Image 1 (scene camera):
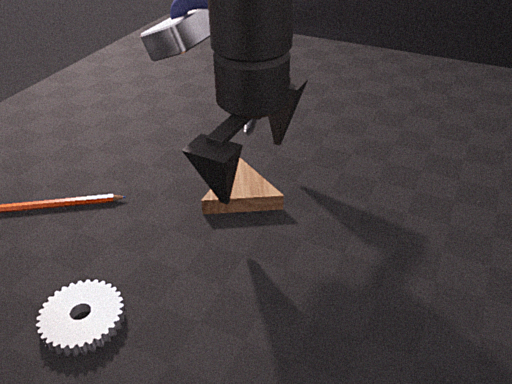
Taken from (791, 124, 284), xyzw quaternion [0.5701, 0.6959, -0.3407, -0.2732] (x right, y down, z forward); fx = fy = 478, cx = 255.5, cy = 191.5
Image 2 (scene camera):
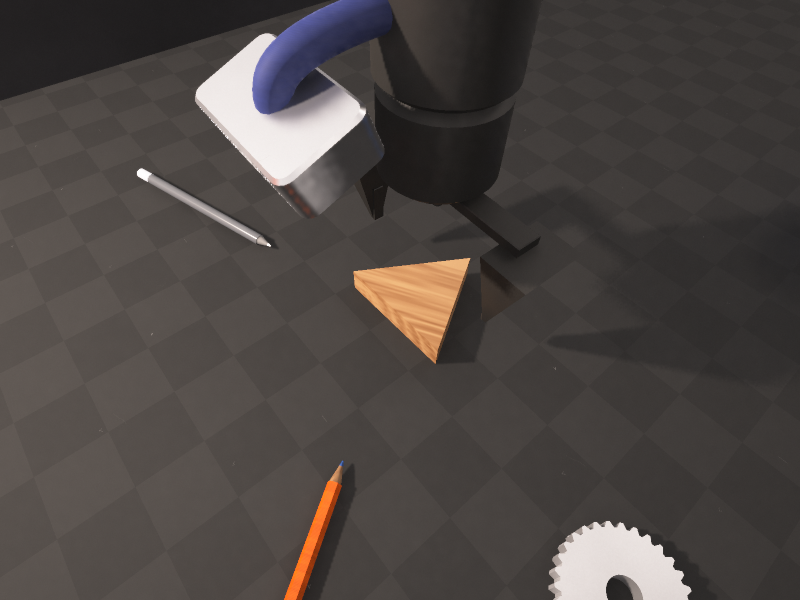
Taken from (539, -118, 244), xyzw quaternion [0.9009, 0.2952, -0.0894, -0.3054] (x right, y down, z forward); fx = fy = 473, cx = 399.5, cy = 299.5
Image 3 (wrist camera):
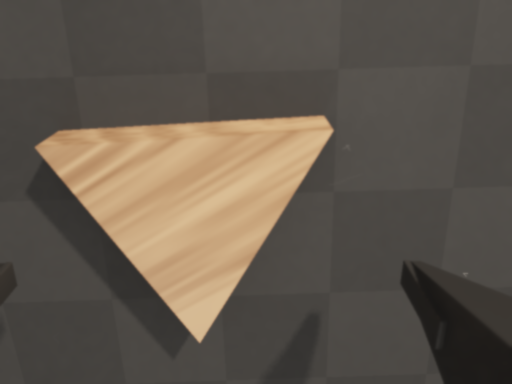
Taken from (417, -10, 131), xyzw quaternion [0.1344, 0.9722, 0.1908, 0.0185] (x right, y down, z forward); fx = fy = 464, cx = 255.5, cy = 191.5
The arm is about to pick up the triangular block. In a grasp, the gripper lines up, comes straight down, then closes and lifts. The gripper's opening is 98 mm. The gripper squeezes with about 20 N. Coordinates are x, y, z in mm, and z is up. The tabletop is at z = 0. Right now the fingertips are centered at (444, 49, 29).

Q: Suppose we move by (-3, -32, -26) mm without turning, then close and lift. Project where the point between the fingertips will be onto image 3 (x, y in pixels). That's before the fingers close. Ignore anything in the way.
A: (193, 126)

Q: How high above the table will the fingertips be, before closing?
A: 3 mm

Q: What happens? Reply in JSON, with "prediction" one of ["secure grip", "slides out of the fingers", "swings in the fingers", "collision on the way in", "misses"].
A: {"prediction": "secure grip"}
